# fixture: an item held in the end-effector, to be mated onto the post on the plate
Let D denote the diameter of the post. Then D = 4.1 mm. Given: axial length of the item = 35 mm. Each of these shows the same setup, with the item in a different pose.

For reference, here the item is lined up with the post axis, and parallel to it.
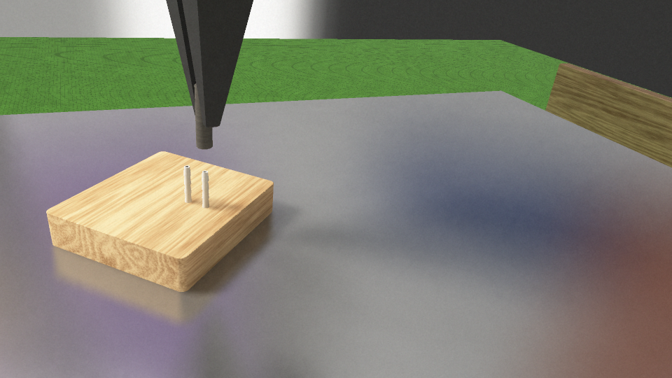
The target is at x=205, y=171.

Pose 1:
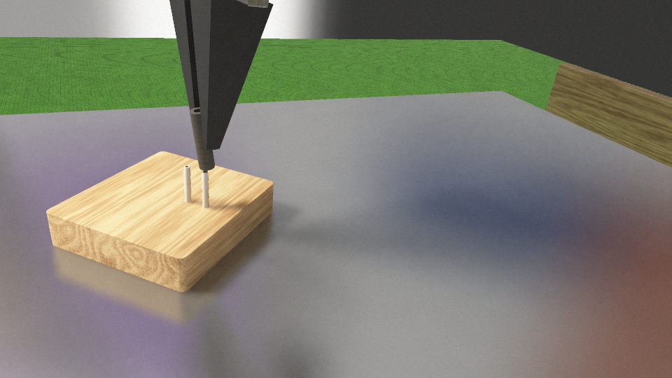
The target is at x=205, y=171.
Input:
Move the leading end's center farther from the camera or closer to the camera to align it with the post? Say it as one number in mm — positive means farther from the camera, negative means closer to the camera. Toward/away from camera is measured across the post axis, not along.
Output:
-1.2

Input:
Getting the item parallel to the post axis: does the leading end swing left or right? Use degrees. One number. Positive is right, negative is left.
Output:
-7

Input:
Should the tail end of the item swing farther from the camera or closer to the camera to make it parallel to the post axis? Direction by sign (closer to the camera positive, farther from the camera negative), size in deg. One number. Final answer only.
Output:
-4
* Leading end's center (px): x=207, y=167
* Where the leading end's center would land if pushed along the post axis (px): x=207, y=170

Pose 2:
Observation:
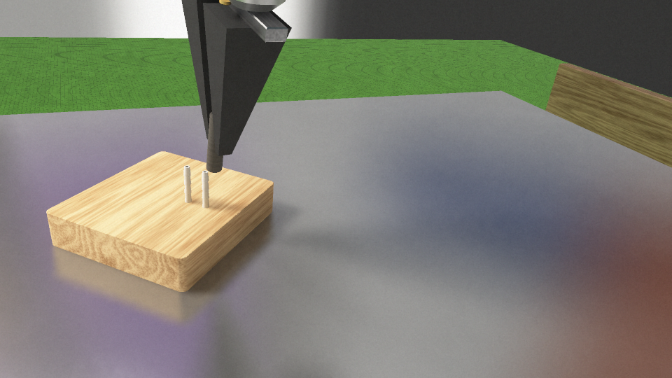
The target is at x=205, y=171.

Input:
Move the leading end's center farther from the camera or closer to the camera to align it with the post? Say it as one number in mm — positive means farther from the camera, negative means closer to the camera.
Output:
1.3

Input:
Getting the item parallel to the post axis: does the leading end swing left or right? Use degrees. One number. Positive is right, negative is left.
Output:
4

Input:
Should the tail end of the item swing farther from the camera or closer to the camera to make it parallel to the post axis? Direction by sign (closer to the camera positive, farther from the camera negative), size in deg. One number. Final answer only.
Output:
-10
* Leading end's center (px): x=214, y=168
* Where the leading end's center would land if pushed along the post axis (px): x=214, y=172

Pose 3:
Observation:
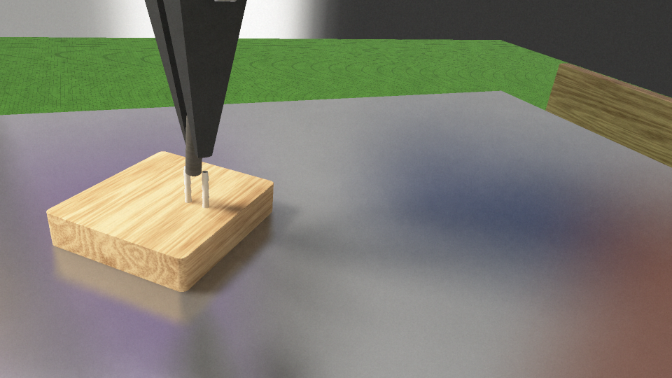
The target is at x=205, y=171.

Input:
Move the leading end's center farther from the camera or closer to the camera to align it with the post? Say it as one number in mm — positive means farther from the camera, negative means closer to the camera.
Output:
1.8

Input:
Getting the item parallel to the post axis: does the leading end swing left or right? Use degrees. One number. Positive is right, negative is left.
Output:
3

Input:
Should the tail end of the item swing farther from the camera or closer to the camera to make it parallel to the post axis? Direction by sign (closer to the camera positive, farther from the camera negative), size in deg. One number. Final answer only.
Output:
-9
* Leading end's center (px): x=193, y=172
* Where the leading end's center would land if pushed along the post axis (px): x=193, y=173

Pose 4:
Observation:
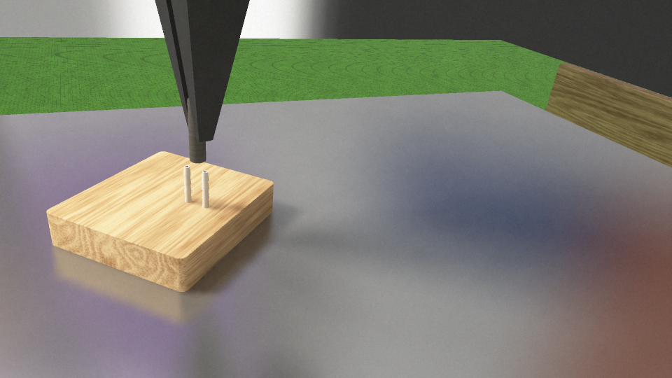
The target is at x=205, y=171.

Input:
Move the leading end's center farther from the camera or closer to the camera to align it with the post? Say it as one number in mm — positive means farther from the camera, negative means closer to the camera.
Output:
3.9

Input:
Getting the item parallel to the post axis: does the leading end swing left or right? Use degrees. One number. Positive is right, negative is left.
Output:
0

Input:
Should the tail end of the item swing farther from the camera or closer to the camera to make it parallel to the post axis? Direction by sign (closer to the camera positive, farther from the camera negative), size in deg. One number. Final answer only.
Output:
0
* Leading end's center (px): x=197, y=160
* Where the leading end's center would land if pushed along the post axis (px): x=198, y=175

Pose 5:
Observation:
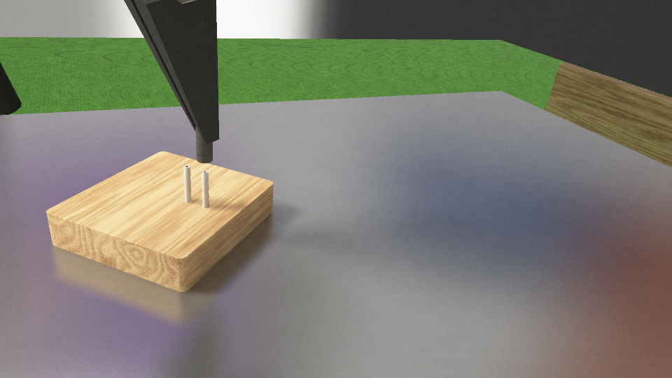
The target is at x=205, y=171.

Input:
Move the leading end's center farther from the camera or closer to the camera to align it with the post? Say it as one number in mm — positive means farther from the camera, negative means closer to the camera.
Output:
1.8

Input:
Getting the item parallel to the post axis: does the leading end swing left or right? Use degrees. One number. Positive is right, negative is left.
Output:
0

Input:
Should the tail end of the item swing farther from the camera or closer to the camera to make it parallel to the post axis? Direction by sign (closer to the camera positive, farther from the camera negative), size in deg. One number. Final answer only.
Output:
-1
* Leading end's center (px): x=204, y=160
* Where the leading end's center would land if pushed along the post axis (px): x=204, y=173

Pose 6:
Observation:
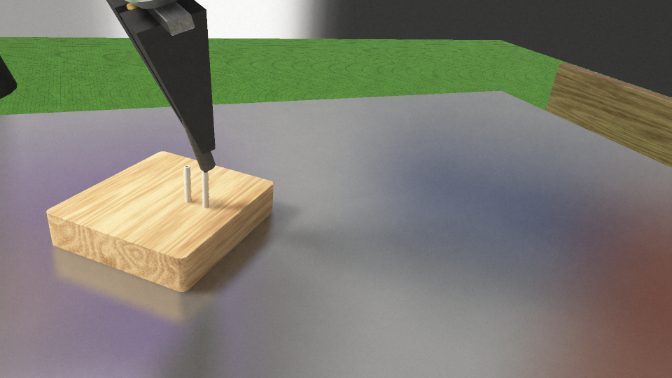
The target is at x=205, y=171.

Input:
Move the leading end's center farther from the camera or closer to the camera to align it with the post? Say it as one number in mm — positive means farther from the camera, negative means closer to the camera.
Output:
-0.7

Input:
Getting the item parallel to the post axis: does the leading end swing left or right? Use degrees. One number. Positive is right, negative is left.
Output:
-15

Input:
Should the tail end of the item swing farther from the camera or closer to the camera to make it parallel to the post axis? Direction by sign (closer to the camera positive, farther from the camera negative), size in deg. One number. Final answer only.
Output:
-11
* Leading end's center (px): x=207, y=166
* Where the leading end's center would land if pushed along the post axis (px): x=208, y=171

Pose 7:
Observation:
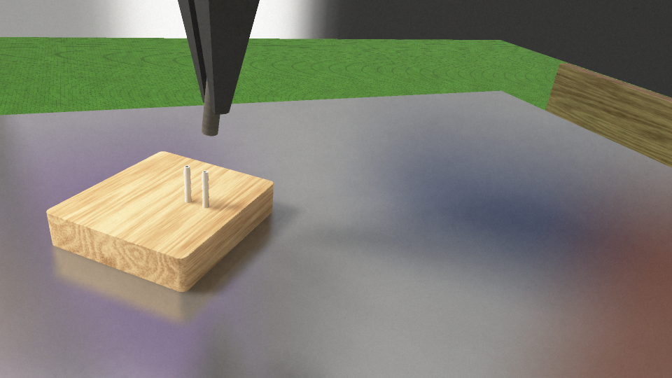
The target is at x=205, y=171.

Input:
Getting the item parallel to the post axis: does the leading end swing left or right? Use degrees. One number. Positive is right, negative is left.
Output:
6

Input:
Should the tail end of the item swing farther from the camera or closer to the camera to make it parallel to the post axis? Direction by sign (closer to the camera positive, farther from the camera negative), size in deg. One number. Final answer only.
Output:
-2
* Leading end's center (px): x=209, y=132
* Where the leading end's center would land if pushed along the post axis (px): x=210, y=172
